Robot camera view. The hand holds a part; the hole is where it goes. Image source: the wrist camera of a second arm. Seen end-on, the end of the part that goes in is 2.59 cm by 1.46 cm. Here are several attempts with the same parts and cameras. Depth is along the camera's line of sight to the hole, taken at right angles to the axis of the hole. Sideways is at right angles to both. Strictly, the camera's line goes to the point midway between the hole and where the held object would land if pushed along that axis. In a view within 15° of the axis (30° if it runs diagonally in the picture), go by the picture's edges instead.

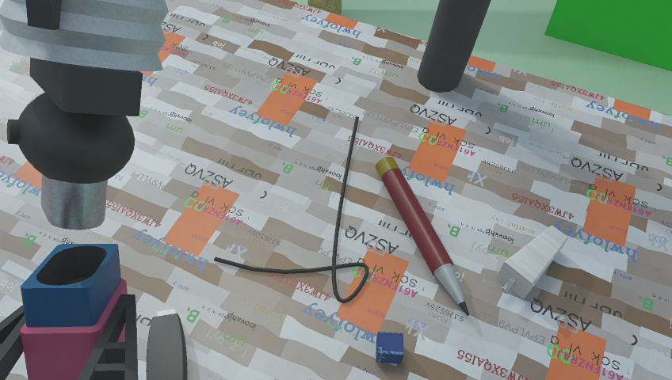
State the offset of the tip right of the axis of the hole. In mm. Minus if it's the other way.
1.2

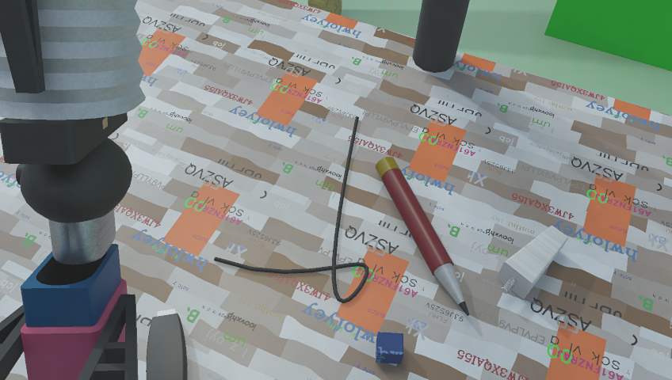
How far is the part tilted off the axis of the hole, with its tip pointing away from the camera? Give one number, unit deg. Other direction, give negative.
0
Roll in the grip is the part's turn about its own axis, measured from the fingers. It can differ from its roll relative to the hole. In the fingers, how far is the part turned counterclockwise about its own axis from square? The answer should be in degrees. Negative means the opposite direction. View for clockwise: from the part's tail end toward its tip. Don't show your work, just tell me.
0
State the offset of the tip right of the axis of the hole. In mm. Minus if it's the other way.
4.1

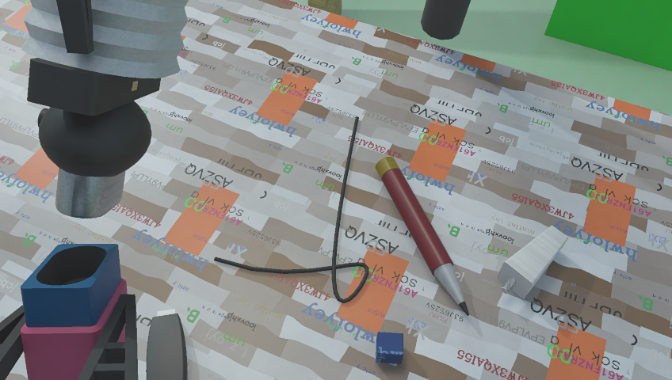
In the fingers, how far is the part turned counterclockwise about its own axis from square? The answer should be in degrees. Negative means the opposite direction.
-8
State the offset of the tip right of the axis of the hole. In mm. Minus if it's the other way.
6.4

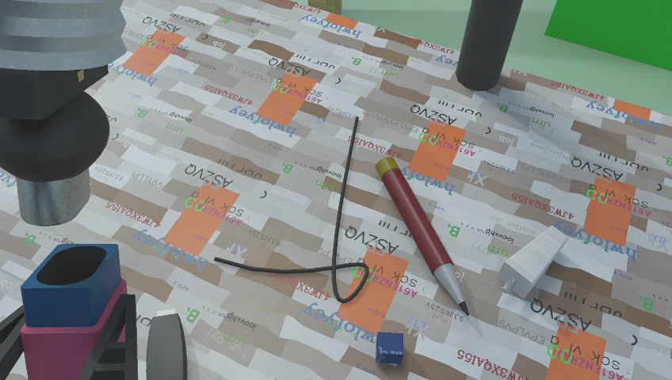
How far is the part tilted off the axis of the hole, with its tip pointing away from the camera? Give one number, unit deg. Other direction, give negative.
5
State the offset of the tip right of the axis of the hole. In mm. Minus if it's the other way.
-2.5

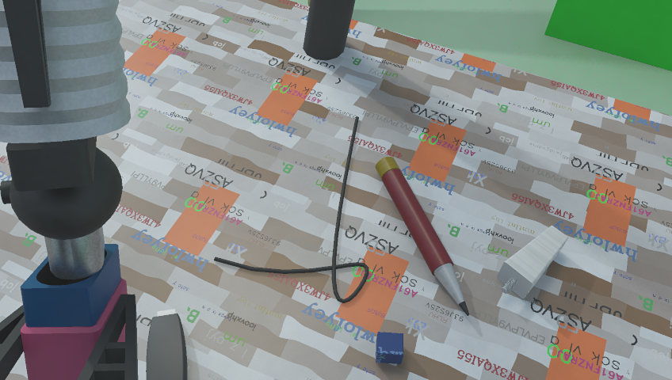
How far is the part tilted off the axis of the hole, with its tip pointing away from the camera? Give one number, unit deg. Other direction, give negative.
5
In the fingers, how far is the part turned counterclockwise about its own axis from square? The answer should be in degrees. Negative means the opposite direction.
0
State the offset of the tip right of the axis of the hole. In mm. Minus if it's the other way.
1.7

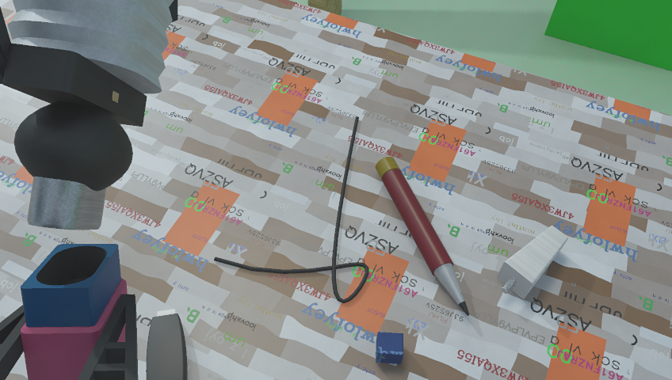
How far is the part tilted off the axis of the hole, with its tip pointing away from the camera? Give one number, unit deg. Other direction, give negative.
-17
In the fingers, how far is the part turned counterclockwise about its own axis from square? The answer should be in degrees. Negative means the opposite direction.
25
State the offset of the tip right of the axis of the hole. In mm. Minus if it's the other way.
-1.0

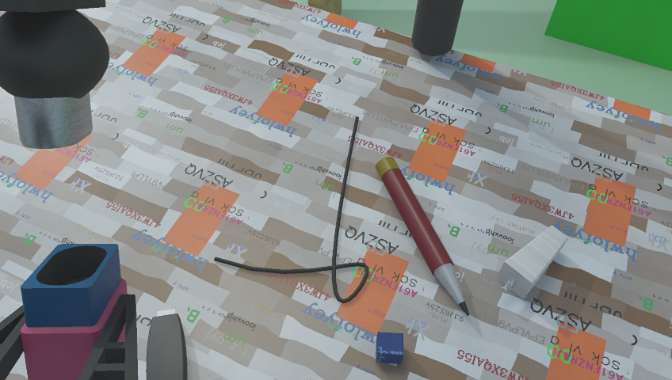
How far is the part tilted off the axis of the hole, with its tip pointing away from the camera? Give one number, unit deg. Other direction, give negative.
0
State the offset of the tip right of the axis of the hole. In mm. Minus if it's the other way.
0.0

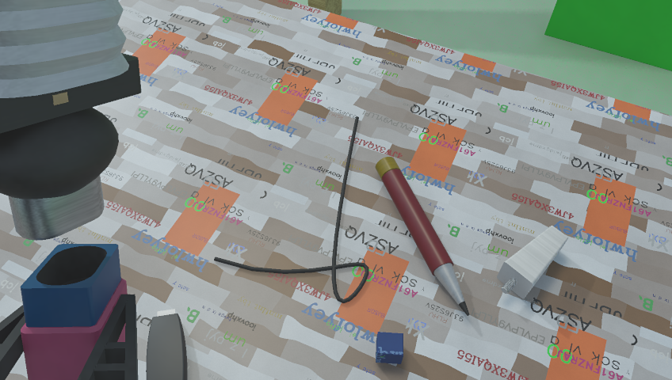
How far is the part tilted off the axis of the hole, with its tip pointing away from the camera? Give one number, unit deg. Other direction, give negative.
8
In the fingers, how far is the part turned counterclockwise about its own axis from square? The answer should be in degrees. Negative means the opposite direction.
-6
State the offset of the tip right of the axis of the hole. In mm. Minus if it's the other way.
-1.6
